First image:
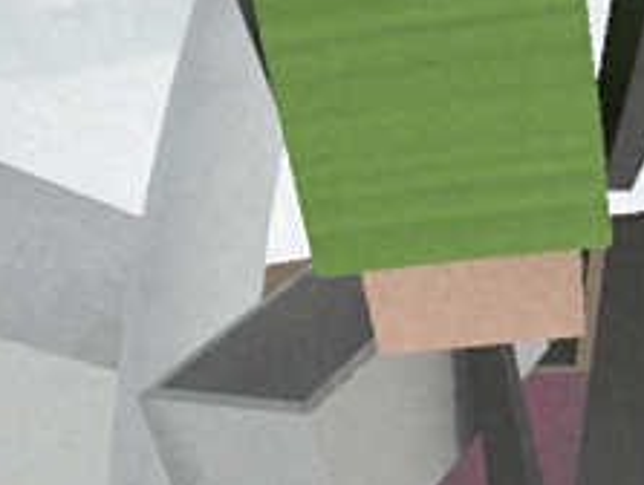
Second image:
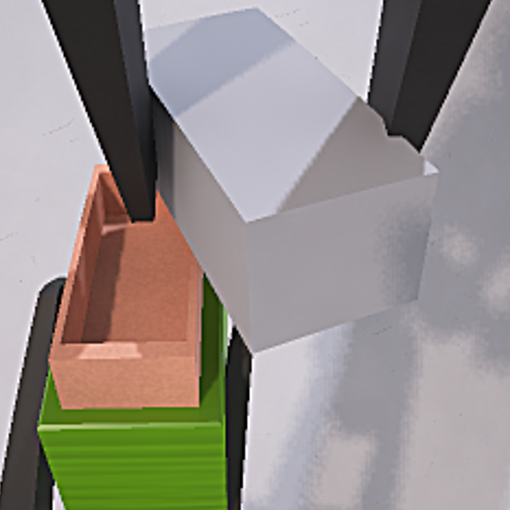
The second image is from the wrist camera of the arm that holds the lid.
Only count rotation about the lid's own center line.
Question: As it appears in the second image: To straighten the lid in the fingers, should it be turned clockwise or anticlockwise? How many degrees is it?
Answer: Clockwise, 22 degrees
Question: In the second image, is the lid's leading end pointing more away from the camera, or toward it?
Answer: Away
